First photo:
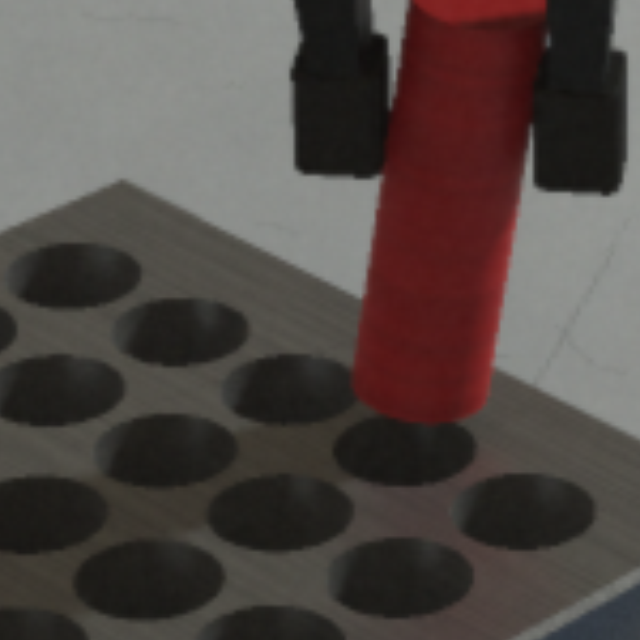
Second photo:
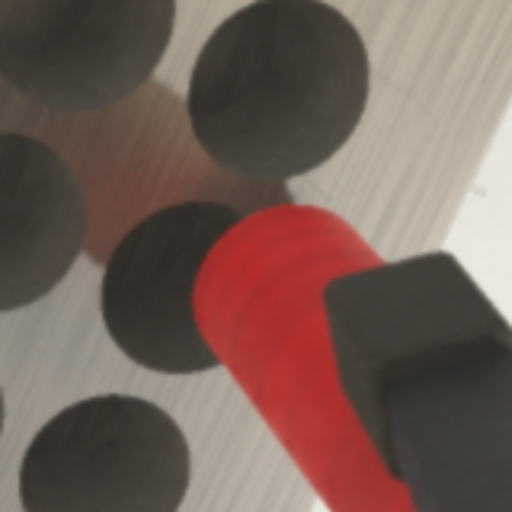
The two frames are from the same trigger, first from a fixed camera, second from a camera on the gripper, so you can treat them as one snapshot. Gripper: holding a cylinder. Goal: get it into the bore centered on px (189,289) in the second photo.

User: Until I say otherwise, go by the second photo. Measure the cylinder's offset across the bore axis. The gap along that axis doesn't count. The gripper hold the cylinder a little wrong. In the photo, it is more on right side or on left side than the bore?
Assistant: Right side

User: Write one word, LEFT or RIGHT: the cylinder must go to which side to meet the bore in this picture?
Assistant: LEFT

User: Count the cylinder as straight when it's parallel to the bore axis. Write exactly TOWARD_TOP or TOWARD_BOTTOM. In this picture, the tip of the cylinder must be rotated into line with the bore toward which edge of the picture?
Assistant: TOWARD_BOTTOM

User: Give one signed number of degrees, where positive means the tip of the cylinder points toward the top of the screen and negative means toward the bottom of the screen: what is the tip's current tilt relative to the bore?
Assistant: 7

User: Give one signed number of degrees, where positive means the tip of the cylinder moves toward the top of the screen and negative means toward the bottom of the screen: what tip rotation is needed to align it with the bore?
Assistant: -7

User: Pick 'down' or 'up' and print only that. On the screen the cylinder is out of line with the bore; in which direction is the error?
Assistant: up
